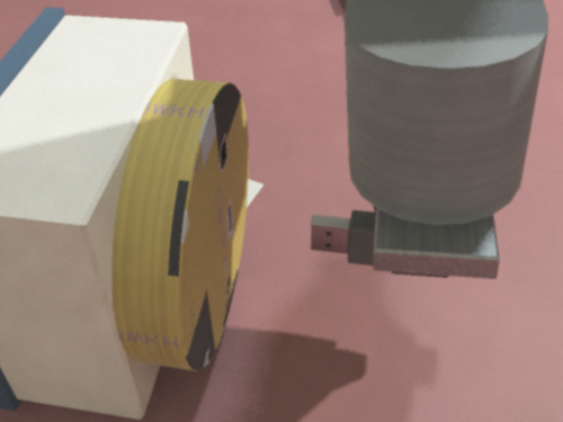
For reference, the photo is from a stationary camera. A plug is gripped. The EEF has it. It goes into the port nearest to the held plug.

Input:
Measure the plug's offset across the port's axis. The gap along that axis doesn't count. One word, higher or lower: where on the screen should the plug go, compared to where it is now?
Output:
higher

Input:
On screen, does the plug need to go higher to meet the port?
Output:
Yes

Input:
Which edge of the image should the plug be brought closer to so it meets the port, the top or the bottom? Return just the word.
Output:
top
